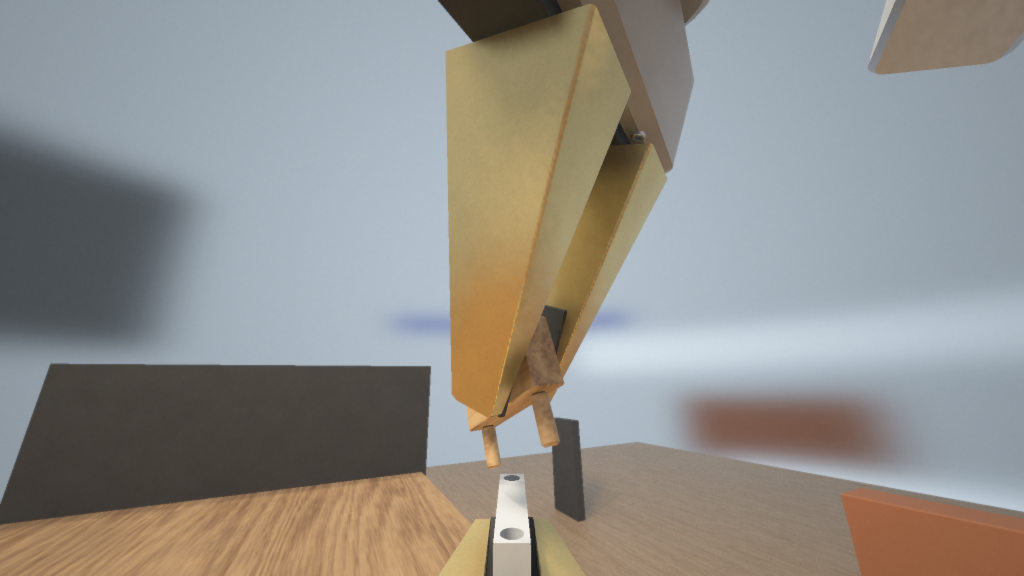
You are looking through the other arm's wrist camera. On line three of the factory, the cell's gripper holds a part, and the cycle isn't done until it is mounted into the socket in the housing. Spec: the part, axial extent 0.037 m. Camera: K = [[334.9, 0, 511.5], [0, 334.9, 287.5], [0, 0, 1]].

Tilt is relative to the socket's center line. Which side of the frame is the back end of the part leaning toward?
Left

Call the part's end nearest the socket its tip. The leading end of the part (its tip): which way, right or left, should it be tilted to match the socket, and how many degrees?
Left, 12°

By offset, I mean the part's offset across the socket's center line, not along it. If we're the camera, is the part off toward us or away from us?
toward us

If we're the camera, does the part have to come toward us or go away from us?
away from us

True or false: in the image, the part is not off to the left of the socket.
True

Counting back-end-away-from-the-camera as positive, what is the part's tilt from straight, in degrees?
19 degrees

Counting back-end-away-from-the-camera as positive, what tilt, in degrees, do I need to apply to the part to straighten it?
-19 degrees

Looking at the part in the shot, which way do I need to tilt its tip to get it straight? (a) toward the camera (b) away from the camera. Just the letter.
b
